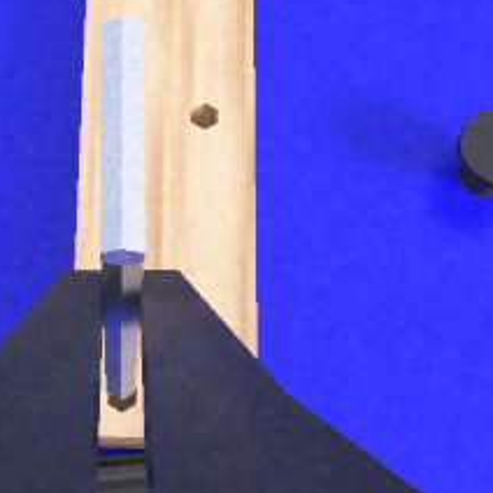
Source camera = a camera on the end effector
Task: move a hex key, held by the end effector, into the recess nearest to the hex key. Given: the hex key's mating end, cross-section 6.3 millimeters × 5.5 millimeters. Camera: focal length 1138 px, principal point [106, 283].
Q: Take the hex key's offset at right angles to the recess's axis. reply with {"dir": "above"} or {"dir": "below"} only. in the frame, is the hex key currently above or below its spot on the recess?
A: {"dir": "below"}
